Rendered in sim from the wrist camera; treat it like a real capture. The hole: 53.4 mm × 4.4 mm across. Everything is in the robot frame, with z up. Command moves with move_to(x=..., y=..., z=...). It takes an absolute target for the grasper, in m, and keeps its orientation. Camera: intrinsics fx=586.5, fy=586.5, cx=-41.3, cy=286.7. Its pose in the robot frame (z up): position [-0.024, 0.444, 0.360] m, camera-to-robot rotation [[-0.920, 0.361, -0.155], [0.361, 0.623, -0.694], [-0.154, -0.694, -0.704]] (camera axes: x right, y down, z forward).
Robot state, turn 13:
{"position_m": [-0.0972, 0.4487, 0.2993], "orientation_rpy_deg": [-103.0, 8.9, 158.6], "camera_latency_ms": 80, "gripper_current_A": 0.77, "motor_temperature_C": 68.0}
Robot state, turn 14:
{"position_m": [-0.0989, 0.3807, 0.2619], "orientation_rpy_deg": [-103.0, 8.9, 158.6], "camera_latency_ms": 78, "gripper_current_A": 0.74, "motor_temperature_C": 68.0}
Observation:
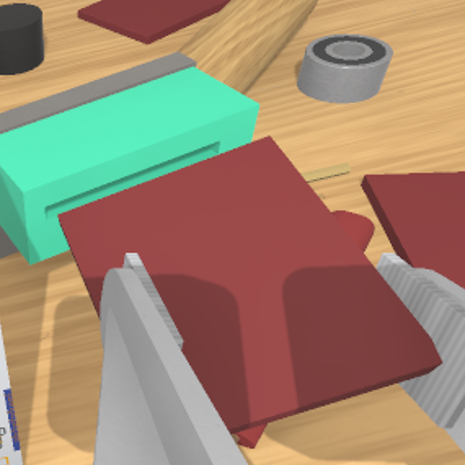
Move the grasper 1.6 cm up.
move_to(x=-0.0989, y=0.3807, z=0.2779)
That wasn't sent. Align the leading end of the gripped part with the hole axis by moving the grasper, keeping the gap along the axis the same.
move_to(x=-0.0992, y=0.3807, z=0.2554)
